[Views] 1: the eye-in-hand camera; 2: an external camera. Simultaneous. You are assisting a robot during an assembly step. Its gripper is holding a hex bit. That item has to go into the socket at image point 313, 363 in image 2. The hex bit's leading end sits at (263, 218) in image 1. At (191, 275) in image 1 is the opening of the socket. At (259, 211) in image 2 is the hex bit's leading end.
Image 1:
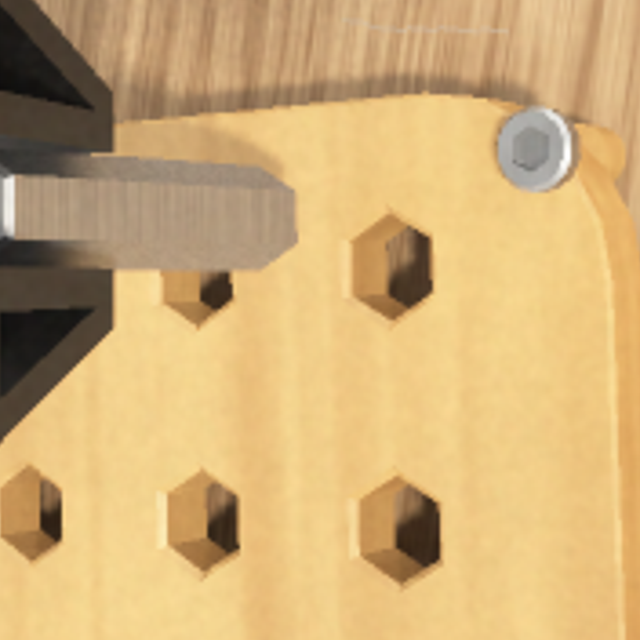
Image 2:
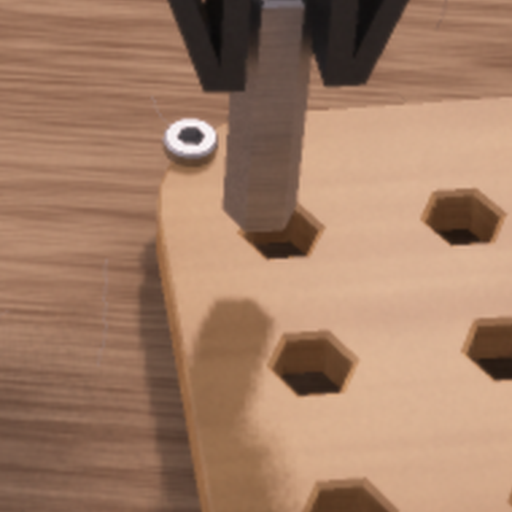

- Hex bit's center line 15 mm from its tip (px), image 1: (146, 214)
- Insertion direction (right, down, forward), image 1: [0.55, 0.01, 0.84]
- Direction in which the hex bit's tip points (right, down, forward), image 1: [0.55, 0.01, 0.84]
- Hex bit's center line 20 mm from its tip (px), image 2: (270, 80)
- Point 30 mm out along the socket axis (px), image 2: (335, 171)
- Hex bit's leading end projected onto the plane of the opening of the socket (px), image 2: (254, 267)
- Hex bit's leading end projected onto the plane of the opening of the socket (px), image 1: (328, 221)
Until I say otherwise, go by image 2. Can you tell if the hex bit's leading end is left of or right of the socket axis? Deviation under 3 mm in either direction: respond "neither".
Left
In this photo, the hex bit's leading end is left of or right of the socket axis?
Left
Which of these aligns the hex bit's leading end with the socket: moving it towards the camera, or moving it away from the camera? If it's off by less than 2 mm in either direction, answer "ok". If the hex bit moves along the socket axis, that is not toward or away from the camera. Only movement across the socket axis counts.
Towards
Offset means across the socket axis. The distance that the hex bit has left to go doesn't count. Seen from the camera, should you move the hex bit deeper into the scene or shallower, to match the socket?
Shallower
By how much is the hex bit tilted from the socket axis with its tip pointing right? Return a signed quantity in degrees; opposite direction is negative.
0
